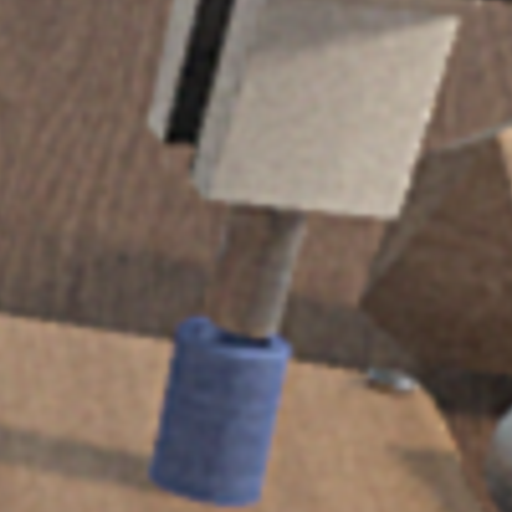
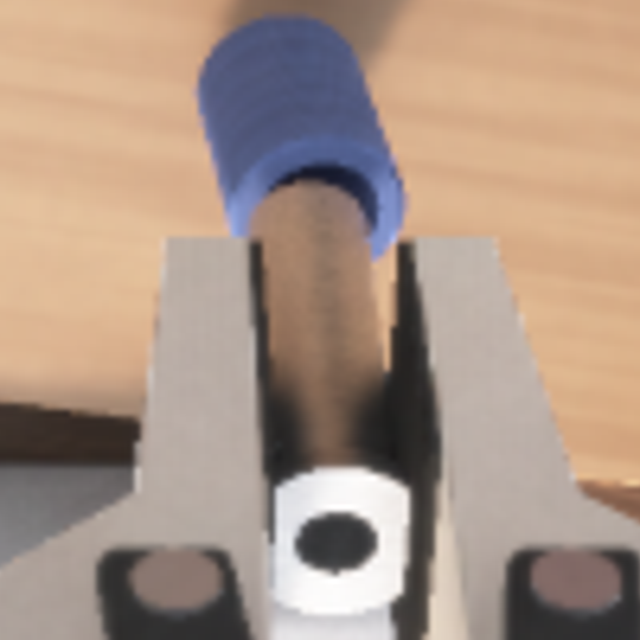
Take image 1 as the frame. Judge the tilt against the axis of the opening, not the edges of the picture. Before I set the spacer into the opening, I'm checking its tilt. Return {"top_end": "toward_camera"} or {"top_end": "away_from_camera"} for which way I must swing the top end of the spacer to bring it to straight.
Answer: {"top_end": "away_from_camera"}

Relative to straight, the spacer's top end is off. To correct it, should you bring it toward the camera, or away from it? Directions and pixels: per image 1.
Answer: away

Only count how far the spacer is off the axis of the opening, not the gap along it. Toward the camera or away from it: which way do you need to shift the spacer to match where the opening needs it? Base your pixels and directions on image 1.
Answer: Away
